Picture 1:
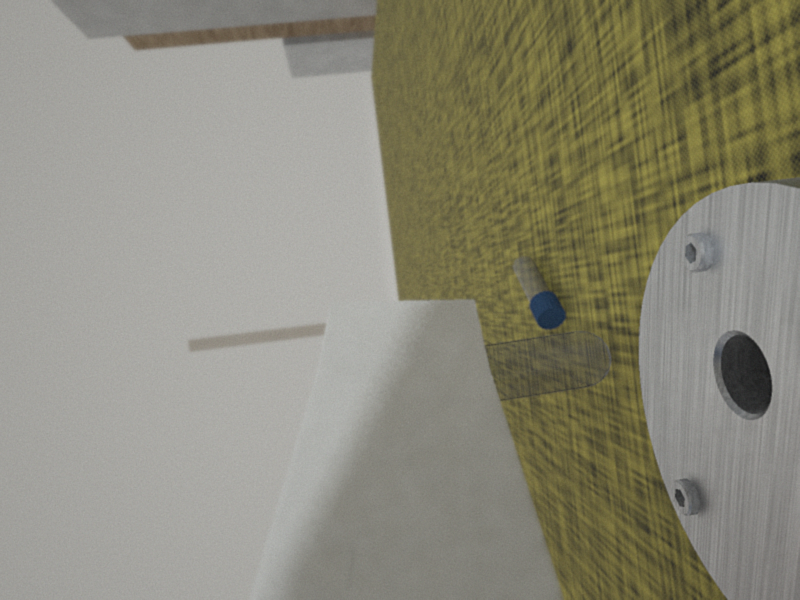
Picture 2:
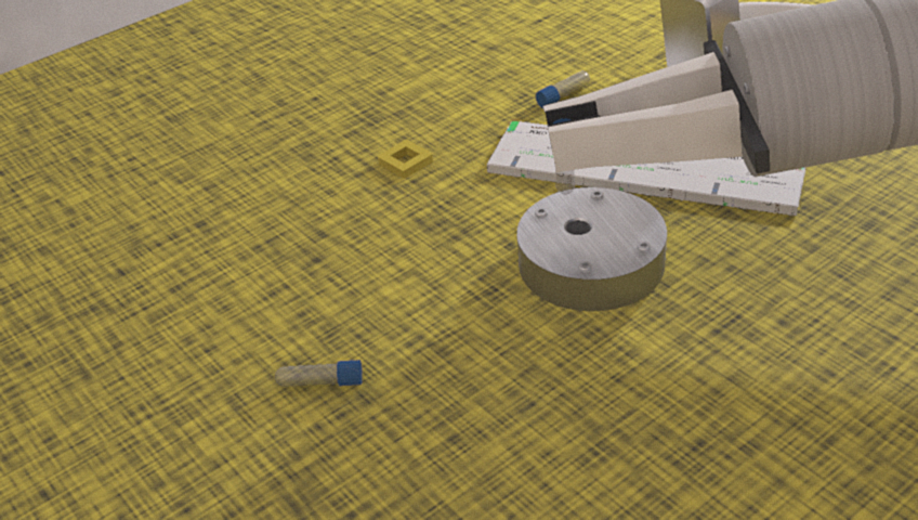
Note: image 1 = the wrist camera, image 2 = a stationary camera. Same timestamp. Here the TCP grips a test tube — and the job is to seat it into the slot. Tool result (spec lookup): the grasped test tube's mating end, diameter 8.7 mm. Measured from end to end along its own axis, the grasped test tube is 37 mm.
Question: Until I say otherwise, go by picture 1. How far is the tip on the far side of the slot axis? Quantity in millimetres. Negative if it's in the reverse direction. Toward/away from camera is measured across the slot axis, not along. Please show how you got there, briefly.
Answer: Picture 1: tip at (608, 354), slot at (740, 374)
Picture 2: tip at (565, 192), slot at (578, 226)
Let g be the gap along the axis, d the offset away from picture 1's camera, and s the offset downward in picture 1
s ≈ -5.6 mm
In picture 1 it looks 16.9 mm out along the axis: 0.84 g + 0.54 d + 0.02 s = 16.9
In picture 2 it looks 16.0 mm out along the axis: 0.79 g - 0.49 d - 0.37 s = 16.0
Solving: g = 18.9 mm, d = 2.1 mm
Final answer: +2.1

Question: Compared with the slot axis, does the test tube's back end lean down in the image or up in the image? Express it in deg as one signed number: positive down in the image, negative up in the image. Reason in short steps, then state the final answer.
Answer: Tip at (608, 354)
10 mm back along its center line: (544, 364)
If it were straight, that would be at (544, 363)
The difference has a component of 1.4 px down in the image
At about 6.61 px/mm, that's 1.4 / 6.61 = 0.2 mm
Its back end leans asin(0.2 / 10) = 1° that way, so its tip points up in the image
Final answer: +1

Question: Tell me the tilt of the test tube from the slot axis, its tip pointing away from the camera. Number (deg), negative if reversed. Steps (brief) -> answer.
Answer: Tip at (608, 354)
10 mm back along its center line: (544, 364)
If it were straight, that would be at (544, 363)
The difference has a component of 0.5 px away from the camera
At about 1.98 px/mm, that's 0.5 / 1.98 = 0.3 mm
Its back end leans asin(0.3 / 10) = 2° that way, so its tip points toward the camera
Final answer: -2
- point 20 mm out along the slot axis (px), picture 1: (613, 392)
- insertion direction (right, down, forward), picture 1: [0.99, -0.12, 0.08]
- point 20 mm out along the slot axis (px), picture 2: (577, 192)
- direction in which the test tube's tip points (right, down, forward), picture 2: [0.08, 0.75, 0.66]
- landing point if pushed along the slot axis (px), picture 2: (565, 224)
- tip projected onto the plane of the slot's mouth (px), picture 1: (724, 339)

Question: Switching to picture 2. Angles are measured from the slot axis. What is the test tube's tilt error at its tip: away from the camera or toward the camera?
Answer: The tip is off by 2° away from the camera.

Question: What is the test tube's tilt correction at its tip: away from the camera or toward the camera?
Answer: The tip needs 2° toward the camera.
